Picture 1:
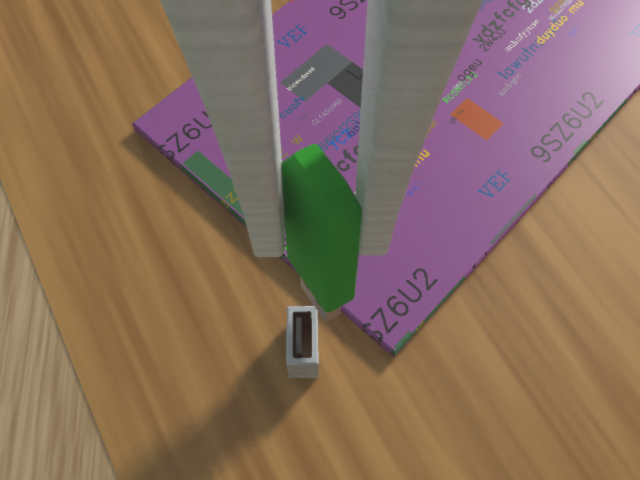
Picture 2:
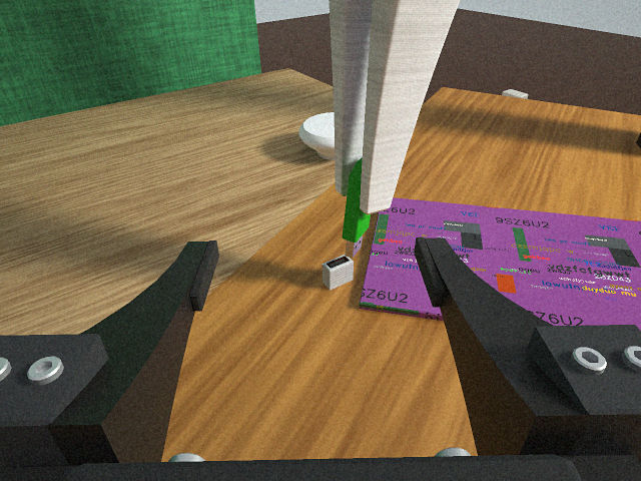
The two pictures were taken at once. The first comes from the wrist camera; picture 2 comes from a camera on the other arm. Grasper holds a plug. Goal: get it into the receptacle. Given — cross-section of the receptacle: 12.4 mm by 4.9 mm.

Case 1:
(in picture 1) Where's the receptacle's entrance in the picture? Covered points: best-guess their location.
(302, 334)
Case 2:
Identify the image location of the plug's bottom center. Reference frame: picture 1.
(320, 299)
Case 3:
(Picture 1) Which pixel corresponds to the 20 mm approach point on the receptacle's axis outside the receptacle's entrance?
(299, 307)
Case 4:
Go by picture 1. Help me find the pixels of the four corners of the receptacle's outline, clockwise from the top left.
(292, 311), (311, 311), (312, 358), (292, 358)
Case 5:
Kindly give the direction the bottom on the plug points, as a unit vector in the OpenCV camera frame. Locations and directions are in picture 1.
[0.00, 0.53, 0.85]
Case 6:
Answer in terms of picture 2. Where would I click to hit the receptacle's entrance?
(337, 262)
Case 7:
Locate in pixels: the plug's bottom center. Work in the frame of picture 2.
(352, 251)
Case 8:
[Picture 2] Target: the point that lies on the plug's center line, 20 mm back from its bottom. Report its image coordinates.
(357, 220)
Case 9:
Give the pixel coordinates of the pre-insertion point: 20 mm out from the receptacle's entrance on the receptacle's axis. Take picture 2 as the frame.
(338, 232)
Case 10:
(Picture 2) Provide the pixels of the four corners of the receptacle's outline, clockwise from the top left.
(325, 263), (344, 255), (349, 260), (330, 268)
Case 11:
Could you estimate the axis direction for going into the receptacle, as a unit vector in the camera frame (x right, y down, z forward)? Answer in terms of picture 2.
[0.02, 0.80, 0.60]
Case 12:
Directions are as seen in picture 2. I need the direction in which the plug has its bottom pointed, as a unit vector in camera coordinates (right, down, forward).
[-0.07, 0.83, 0.56]
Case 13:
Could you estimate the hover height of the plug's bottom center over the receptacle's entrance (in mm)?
7 mm
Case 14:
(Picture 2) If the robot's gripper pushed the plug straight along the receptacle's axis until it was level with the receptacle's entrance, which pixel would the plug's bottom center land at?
(352, 262)
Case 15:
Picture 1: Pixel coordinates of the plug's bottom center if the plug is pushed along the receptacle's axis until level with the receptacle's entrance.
(320, 310)
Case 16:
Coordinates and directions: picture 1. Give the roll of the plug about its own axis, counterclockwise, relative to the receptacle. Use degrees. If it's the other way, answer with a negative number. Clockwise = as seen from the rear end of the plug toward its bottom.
31
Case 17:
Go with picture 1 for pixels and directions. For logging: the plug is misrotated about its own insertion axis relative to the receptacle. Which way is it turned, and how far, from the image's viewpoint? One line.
counterclockwise 31 degrees
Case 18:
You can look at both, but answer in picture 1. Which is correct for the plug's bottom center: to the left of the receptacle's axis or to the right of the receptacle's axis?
Right
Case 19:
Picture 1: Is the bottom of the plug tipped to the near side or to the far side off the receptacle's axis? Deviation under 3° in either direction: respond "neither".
Near side
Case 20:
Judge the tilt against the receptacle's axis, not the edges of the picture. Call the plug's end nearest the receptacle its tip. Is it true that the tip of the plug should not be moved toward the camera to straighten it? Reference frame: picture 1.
Yes
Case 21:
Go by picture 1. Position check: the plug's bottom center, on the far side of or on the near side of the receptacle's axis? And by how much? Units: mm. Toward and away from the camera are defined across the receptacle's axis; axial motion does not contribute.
Far side, 6 mm
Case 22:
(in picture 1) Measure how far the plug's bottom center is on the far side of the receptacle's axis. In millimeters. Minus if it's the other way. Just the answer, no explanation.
6
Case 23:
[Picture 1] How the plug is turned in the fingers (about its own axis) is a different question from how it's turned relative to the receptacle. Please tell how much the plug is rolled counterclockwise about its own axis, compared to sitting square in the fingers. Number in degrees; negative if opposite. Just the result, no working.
31
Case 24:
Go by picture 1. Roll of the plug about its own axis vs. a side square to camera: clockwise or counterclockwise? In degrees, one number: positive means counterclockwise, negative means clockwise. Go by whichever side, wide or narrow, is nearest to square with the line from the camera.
32
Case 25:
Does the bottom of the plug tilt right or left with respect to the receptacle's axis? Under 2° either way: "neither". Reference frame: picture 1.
neither
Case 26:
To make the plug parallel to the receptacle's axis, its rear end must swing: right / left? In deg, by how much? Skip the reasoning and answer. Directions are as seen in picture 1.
Left, 1°
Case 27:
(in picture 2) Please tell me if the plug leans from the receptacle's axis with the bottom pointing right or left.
Left
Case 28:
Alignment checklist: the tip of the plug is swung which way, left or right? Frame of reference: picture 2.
left
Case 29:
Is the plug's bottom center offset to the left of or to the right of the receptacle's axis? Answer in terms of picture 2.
Right
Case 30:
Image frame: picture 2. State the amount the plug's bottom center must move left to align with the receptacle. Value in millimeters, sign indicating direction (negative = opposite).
8
